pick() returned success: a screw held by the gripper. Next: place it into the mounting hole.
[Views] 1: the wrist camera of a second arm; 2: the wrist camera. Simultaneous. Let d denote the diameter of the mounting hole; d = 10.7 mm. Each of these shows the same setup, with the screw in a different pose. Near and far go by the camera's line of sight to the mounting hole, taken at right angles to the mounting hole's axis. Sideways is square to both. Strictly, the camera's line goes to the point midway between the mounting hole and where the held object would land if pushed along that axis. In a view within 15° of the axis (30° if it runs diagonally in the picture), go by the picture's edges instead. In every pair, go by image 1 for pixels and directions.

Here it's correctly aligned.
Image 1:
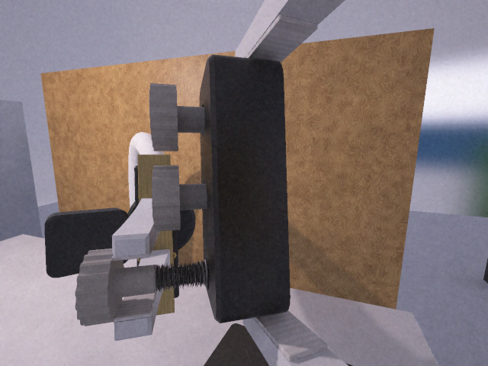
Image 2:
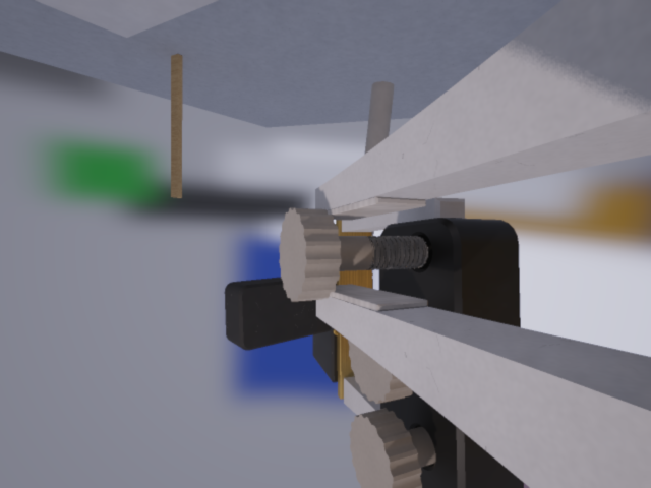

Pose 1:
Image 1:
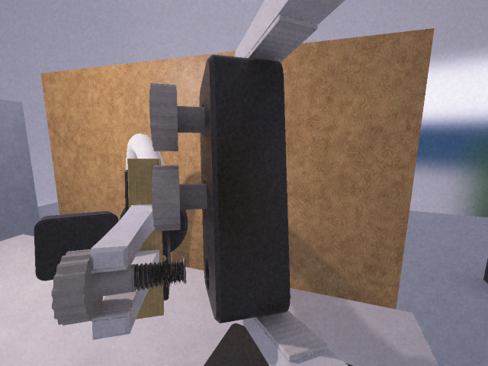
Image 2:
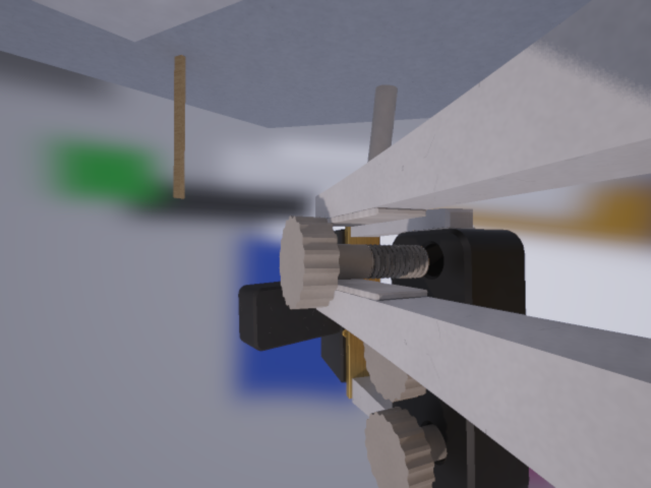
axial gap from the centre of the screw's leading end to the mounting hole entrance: 8.0 mm

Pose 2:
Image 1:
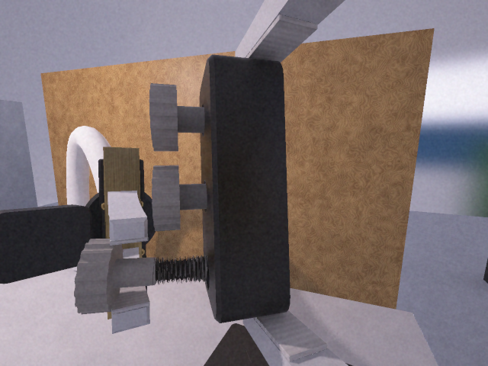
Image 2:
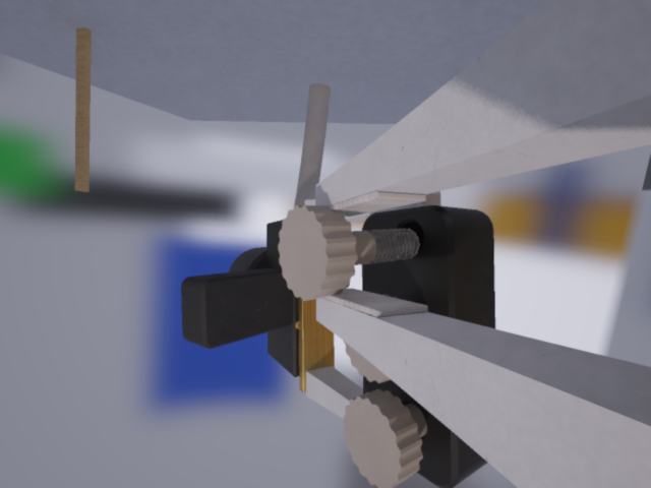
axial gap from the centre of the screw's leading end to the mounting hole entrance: 0.4 mm

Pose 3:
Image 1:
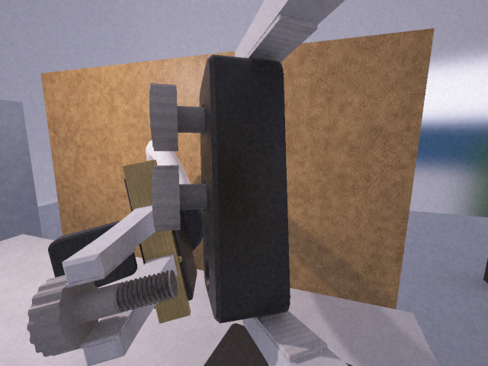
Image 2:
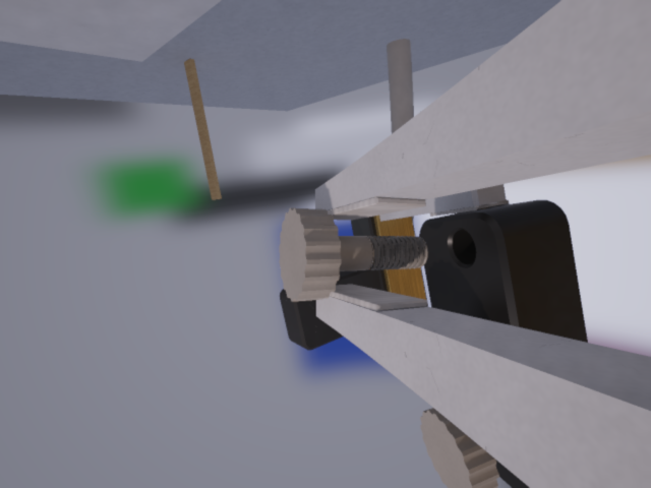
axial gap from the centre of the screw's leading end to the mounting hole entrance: 12.1 mm

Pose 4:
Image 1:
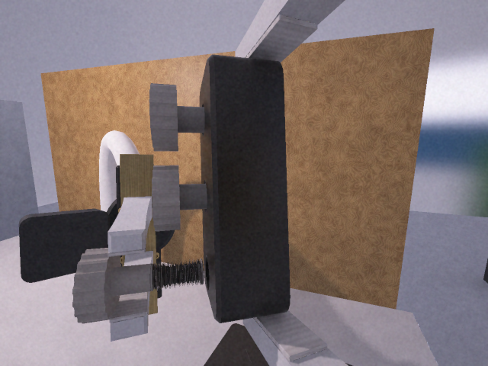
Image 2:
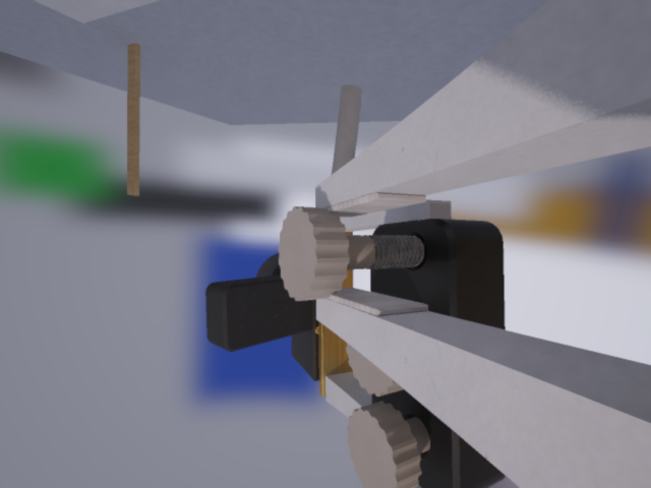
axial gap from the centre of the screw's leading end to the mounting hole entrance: 1.6 mm
